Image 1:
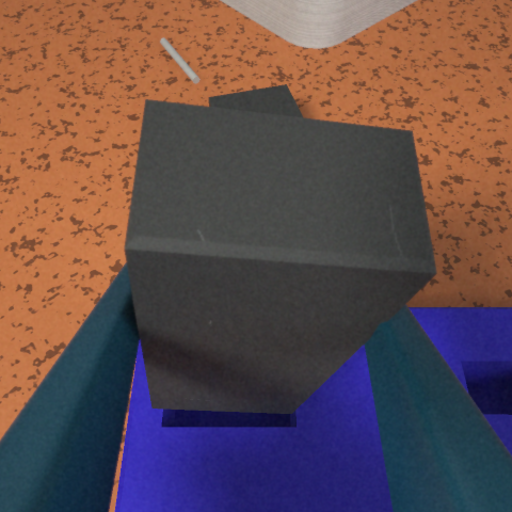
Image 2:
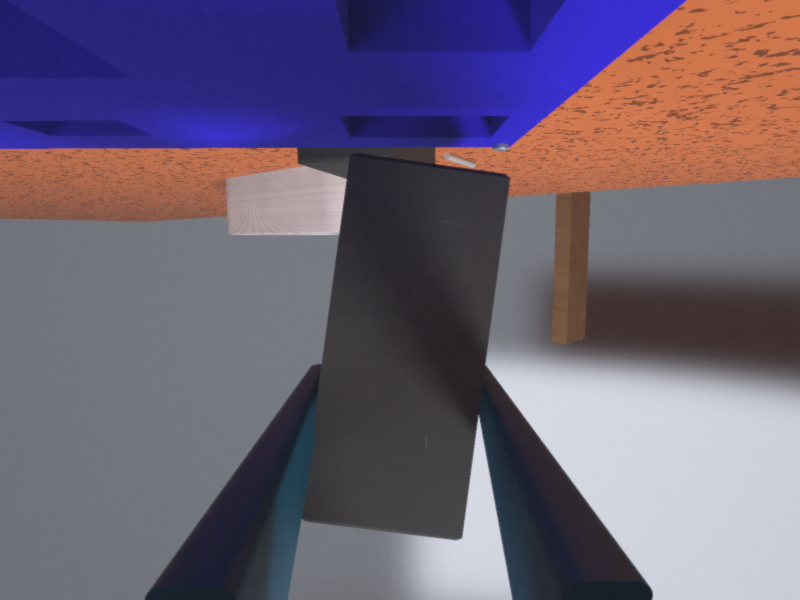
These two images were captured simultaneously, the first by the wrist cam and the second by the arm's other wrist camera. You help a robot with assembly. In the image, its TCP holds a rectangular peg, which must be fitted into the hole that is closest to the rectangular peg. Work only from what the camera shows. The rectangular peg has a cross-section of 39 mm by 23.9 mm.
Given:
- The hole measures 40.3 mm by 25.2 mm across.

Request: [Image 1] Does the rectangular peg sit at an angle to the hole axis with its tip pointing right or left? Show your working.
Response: Tip at (224, 370)
50 mm back along its center line: (246, 301)
If it were straight, that would be at (213, 272)
The difference has a component of 30.1 px right
At about 4.89 px/mm, that's 30.1 / 4.89 = 6.2 mm
Its tail end leans asin(6.2 / 50) = 7° that way, so its tip points left
Answer: left

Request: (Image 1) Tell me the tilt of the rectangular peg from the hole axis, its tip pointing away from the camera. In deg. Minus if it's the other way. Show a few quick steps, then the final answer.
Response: Tip at (224, 370)
50 mm back along its center line: (246, 301)
If it were straight, that would be at (213, 272)
The difference has a component of 29.1 px towards the camera
At about 4.08 px/mm, that's 29.1 / 4.08 = 7.1 mm
Its tail end leans asin(7.1 / 50) = 8° that way, so its tip points away from the camera
Answer: +8
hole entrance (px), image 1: (230, 386)
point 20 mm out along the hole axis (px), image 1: (227, 359)
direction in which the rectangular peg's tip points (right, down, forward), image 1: [-0.15, 0.43, 0.89]
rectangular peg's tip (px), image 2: (427, 174)
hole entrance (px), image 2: (422, 127)
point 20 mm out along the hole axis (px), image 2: (422, 205)
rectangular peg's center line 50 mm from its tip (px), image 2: (402, 362)
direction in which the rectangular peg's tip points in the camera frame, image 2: [0.13, -0.99, 0.01]
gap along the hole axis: 11.9 mm
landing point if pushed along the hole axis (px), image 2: (427, 127)
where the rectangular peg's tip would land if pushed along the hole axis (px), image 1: (225, 386)

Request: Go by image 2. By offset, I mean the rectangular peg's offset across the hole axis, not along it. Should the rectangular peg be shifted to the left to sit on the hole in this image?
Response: Yes

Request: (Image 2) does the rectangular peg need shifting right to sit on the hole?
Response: no
